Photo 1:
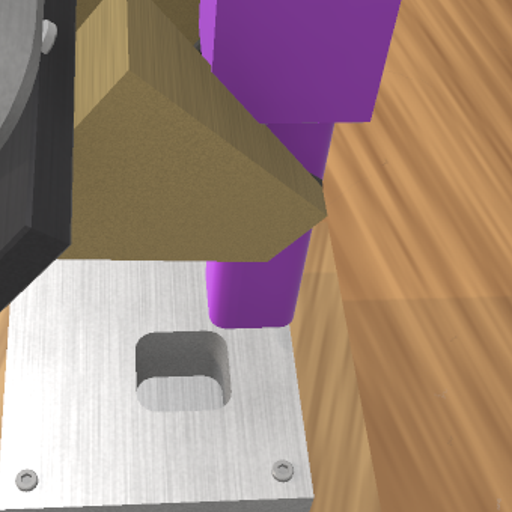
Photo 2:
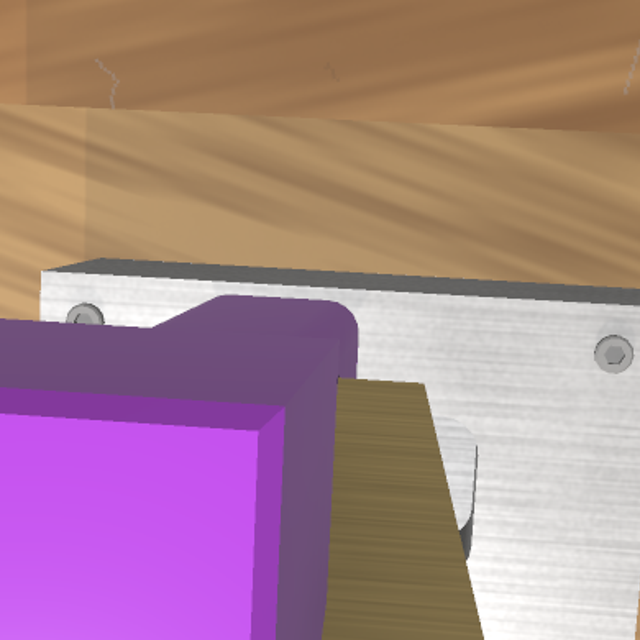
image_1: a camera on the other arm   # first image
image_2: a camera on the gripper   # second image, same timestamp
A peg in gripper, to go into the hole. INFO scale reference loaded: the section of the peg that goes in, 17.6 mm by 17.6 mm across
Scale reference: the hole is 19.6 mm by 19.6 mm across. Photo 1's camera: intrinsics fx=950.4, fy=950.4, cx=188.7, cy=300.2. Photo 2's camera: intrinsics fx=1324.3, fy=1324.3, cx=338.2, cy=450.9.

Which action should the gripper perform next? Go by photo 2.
Move the peg 12.1 mm right and 14.9 mm toward the bottom of the picture. Then guide it straight in.
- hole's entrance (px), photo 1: (182, 370)
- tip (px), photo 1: (249, 293)
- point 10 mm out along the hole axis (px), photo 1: (184, 343)
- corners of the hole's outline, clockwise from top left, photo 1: (134, 332), (225, 330), (233, 409), (137, 412)
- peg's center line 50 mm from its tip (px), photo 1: (274, 115)
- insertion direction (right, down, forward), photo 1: [-0.03, 0.59, 0.81]
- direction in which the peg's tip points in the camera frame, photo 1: [-0.03, 0.59, 0.81]
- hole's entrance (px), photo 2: (390, 495)
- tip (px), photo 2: (275, 378)
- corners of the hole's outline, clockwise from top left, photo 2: (311, 407), (480, 418), (468, 582), (303, 569)
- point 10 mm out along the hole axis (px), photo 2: (385, 516)
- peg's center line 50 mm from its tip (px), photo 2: (174, 482)
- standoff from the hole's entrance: 9.0 mm
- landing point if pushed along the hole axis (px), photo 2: (286, 366)
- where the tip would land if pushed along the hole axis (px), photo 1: (245, 318)
